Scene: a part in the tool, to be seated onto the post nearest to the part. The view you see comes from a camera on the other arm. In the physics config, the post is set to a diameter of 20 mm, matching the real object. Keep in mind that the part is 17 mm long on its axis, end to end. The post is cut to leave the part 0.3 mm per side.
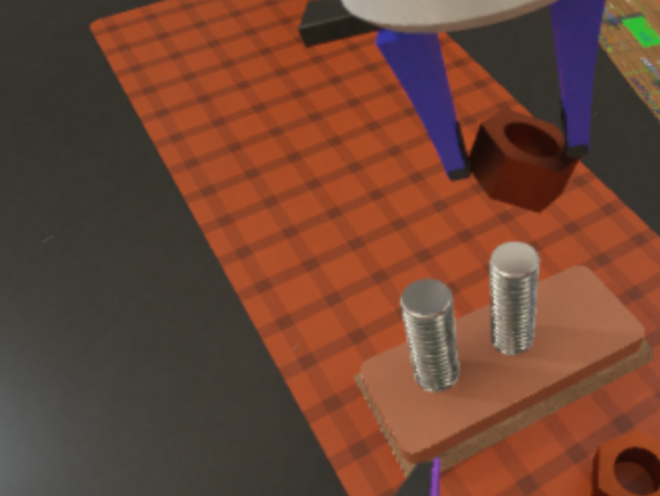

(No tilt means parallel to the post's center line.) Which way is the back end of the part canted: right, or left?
It's canted right.

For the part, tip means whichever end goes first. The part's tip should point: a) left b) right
b

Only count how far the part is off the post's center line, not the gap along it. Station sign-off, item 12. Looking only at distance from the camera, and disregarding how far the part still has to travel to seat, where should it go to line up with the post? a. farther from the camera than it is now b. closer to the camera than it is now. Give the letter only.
b

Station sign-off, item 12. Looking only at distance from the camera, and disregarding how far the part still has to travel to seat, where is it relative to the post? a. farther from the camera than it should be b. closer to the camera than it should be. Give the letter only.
a

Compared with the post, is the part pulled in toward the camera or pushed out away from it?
Pushed out

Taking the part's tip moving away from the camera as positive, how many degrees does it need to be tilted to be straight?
6°

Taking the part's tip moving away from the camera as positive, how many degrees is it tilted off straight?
-6°

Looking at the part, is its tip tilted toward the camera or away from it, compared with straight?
toward
